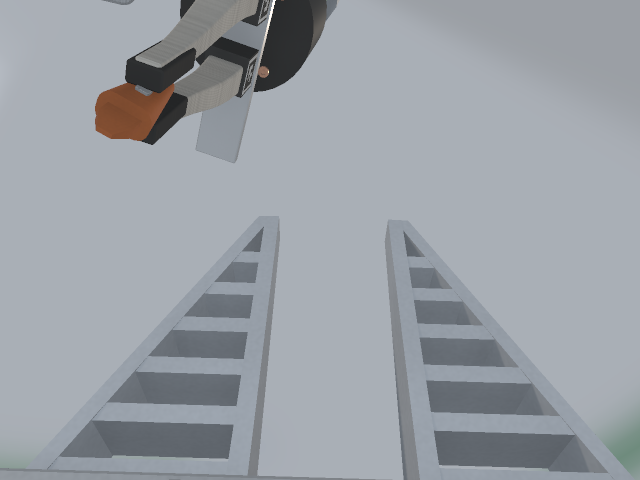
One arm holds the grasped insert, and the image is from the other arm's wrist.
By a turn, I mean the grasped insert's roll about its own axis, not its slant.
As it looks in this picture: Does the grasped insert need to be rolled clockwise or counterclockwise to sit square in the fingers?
Counterclockwise
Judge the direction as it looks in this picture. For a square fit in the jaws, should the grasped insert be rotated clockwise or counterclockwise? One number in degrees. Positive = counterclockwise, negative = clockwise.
13
